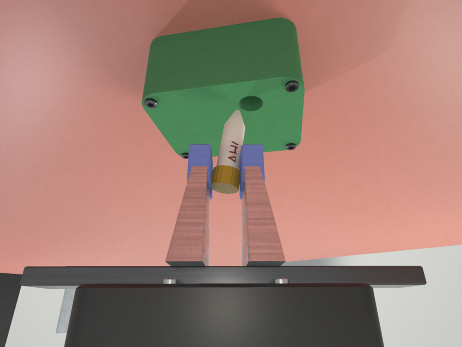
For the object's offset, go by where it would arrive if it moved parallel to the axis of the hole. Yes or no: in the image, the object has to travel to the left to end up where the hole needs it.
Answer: No

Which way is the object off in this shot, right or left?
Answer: It's off to the left.

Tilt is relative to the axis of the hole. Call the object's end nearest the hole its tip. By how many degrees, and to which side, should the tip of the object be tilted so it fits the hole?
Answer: 9° to the left
